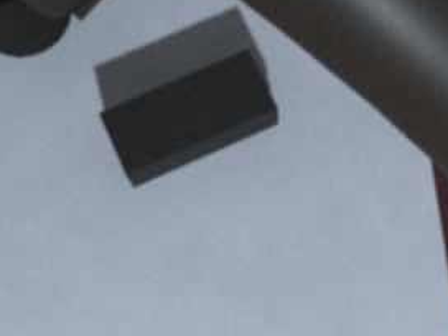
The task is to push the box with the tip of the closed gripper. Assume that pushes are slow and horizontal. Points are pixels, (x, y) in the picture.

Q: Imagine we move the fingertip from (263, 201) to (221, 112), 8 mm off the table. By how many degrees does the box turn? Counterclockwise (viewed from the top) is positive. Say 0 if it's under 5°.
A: 16
